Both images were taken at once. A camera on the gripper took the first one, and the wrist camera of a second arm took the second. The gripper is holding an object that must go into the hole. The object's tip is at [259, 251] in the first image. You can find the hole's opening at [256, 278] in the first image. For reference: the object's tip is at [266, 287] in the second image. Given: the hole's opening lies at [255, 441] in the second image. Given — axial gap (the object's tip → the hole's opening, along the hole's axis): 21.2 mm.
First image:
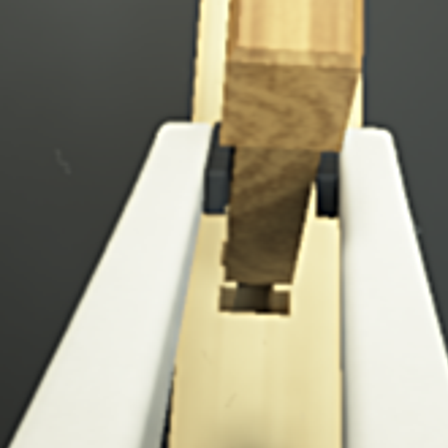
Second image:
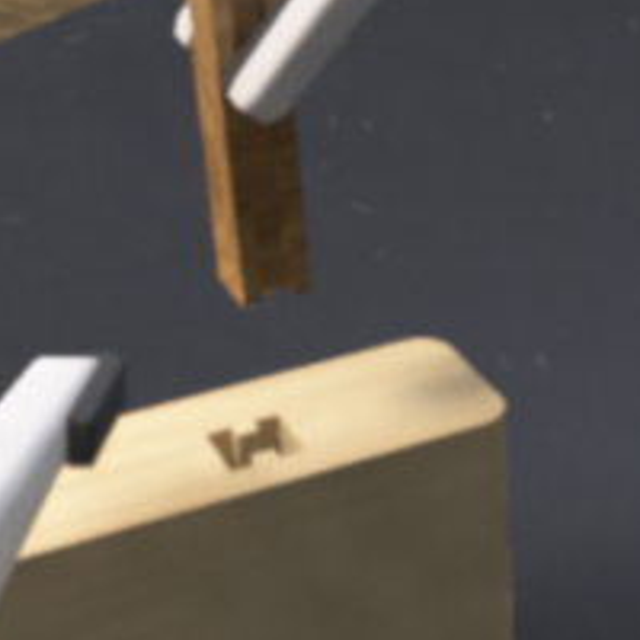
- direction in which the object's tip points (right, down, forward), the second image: [0.05, 0.92, 0.38]
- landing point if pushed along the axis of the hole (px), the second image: [279, 438]
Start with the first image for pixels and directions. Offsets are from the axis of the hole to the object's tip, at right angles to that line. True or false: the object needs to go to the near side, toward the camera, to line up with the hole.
False
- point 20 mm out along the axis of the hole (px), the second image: [242, 298]
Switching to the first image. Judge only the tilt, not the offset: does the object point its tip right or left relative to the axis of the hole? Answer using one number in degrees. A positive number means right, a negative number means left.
1
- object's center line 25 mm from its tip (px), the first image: [270, 177]
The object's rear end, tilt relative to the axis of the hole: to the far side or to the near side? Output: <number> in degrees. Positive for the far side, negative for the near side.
1
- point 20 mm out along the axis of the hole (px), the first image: [266, 232]
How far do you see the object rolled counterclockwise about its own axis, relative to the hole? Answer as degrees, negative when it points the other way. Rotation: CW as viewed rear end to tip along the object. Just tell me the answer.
0
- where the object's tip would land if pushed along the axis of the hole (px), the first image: [249, 298]
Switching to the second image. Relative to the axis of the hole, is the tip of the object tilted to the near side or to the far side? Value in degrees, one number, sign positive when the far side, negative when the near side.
2
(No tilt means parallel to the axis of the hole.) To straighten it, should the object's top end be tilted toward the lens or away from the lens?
Away from the lens, 2 degrees.
